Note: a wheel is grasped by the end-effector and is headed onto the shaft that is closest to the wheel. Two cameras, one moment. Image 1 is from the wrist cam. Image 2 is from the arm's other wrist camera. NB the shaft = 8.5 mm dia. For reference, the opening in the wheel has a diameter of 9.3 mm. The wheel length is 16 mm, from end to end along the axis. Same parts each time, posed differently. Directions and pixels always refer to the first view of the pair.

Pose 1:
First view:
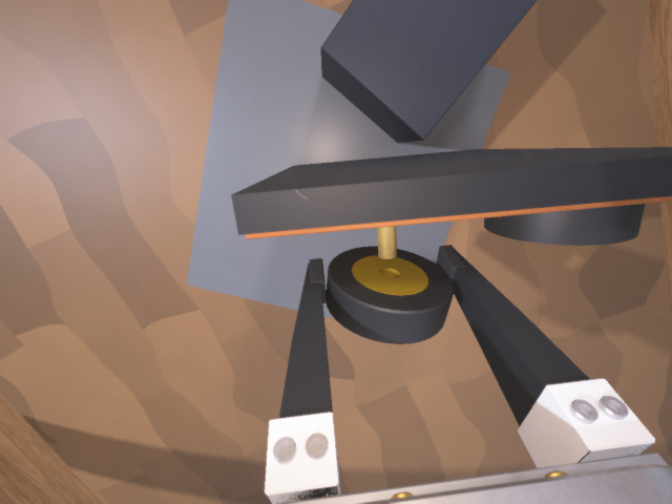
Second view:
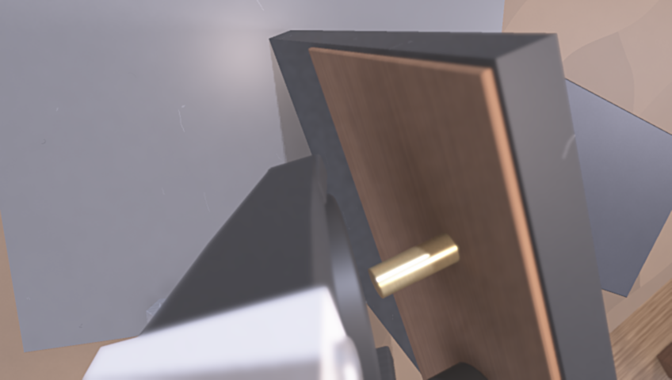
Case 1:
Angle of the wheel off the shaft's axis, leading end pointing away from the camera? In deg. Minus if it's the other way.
-8
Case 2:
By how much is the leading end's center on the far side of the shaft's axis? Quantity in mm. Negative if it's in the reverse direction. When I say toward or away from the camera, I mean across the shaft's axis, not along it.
-3
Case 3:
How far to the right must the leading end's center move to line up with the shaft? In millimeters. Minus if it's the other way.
-1
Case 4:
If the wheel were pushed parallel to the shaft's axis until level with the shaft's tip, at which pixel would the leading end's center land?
(389, 258)
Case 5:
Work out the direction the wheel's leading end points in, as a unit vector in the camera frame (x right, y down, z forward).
[0.08, -0.89, -0.45]

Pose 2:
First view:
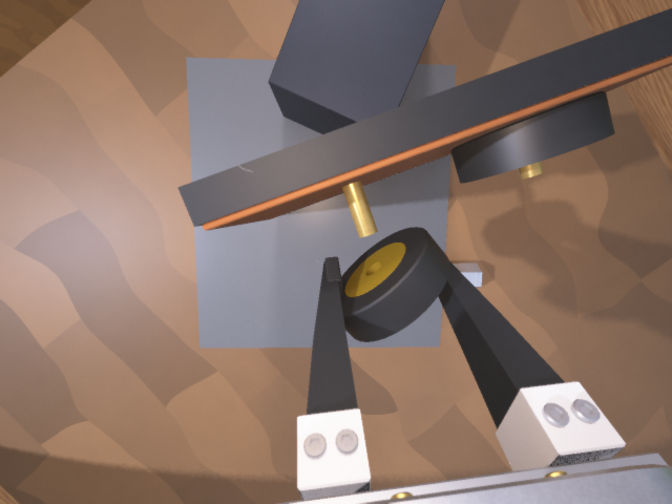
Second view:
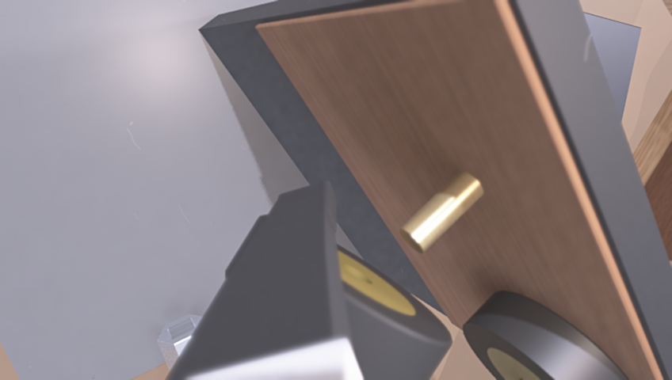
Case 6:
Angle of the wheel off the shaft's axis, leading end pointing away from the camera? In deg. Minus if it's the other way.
-9
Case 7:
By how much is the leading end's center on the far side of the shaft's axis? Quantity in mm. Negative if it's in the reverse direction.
2
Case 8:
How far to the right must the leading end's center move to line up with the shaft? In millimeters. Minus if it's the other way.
3
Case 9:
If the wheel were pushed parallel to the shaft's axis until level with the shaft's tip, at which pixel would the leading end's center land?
(362, 235)
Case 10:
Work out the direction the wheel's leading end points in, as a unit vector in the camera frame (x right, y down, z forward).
[-0.66, -0.72, -0.24]

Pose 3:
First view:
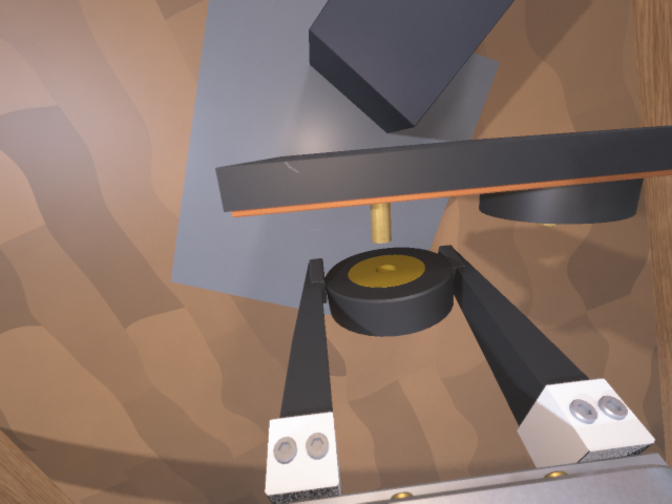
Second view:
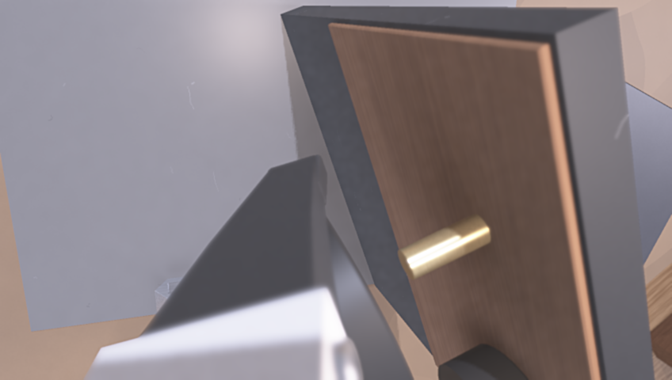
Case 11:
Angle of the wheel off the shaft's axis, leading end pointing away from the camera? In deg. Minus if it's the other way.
-2
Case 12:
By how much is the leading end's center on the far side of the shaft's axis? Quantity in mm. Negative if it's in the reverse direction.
0
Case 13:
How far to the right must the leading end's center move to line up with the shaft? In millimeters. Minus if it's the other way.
-1
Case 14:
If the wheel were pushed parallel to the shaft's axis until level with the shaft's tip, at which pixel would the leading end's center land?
(384, 240)
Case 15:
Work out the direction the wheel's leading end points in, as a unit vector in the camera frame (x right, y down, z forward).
[-0.17, -0.93, -0.34]

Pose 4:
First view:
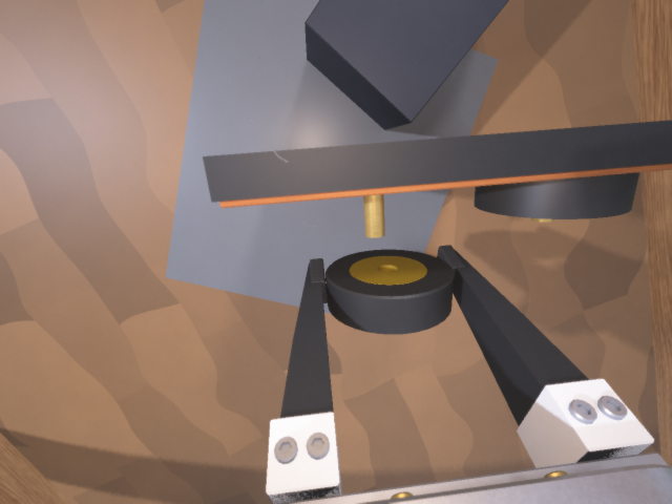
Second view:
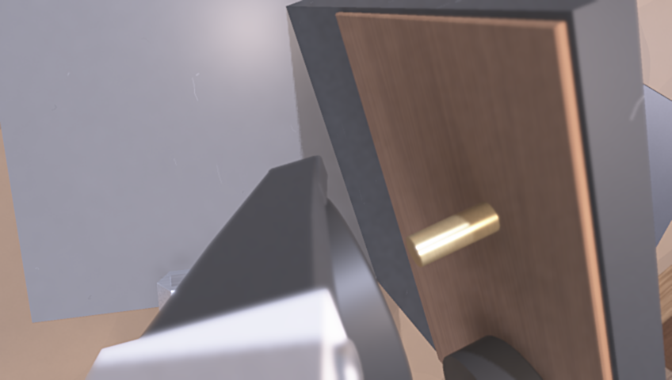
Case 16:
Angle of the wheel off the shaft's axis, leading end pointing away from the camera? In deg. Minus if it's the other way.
0
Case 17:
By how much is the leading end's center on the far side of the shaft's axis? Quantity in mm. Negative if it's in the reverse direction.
2
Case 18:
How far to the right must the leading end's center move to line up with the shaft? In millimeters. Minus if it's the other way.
-5
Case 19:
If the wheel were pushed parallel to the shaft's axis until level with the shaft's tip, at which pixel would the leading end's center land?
(386, 233)
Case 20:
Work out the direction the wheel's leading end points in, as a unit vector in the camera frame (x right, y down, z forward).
[-0.06, -0.95, -0.32]

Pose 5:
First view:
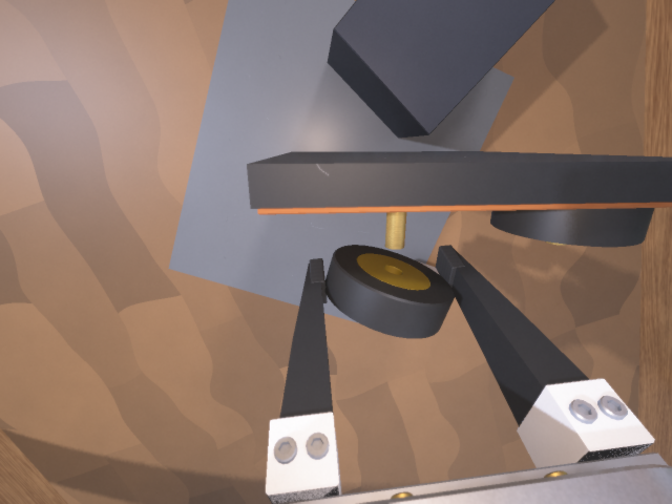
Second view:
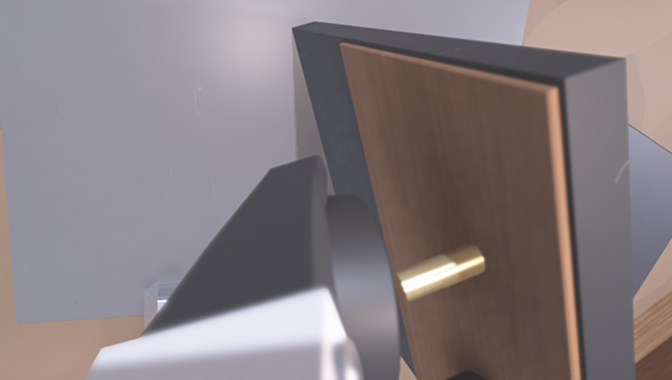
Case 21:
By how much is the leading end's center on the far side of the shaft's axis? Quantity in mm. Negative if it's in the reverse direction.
0
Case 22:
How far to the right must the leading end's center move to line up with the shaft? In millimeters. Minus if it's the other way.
0
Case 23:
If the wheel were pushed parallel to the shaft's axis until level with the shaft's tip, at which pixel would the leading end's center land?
(394, 246)
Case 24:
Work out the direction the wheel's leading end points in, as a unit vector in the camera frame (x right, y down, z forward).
[0.27, -0.90, -0.34]

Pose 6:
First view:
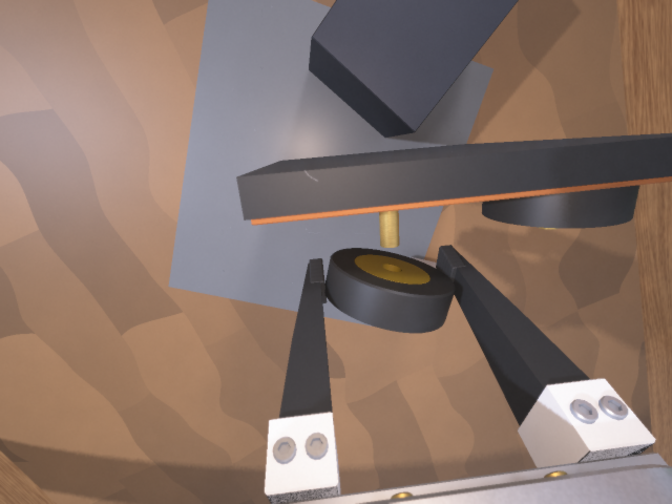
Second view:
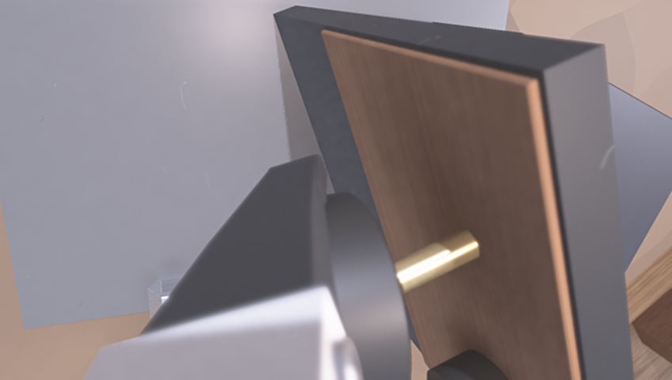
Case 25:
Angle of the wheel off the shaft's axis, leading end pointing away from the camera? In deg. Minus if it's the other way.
4
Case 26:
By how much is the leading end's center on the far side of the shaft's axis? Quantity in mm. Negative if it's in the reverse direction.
-2
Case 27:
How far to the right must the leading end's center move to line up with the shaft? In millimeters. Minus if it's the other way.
-1
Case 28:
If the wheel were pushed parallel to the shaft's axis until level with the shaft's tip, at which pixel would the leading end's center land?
(391, 246)
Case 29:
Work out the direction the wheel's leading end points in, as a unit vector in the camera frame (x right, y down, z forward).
[0.19, -0.94, -0.28]
